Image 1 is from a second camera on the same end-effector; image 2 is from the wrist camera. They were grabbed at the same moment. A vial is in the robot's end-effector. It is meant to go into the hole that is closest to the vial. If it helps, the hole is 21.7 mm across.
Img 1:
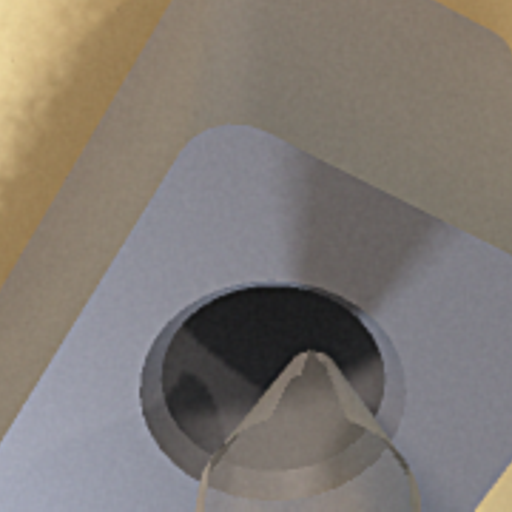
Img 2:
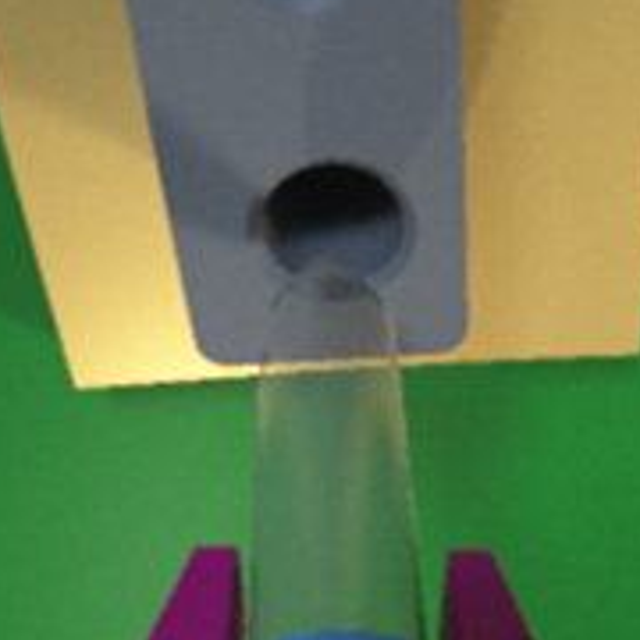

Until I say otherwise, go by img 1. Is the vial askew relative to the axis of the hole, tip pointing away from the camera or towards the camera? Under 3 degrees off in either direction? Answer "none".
none
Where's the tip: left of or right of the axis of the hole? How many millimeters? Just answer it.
right, 4 mm
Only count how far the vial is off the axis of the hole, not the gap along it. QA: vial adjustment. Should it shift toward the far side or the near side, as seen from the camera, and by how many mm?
Far side, 4 mm
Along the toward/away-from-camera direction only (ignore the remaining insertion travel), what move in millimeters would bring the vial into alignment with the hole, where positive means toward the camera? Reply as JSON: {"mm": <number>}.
{"mm": -4}
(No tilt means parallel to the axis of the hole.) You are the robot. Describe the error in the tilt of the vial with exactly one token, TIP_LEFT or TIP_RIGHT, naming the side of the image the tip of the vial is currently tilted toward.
TIP_RIGHT
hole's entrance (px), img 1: (272, 394)
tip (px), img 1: (312, 372)
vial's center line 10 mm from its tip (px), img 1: (310, 449)
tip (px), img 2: (325, 267)
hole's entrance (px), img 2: (331, 232)
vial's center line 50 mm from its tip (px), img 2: (333, 500)
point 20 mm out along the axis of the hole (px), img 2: (328, 307)
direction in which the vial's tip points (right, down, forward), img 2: [-0.04, -0.73, 0.68]
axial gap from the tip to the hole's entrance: 2 mm
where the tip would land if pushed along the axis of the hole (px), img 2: (326, 261)
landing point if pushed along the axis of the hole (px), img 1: (312, 360)
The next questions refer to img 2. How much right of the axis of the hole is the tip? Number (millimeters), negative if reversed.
-1
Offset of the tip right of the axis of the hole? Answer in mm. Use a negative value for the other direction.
-1
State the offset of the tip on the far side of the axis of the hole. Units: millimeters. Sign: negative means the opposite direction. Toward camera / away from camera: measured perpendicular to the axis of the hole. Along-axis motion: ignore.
5
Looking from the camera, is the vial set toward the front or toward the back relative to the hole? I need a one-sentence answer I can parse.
It is set toward the back.
